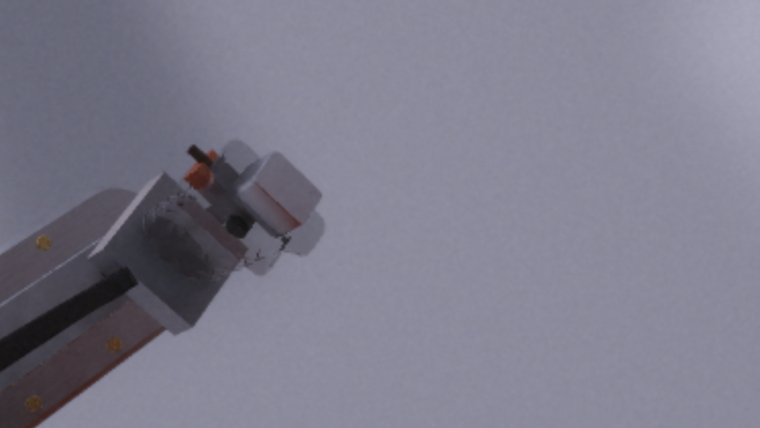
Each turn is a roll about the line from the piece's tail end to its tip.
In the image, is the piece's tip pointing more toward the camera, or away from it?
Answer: toward
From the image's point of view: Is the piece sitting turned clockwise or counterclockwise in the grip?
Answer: counterclockwise
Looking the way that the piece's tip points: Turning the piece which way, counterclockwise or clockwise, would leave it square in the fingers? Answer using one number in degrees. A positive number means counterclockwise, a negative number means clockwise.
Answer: +16
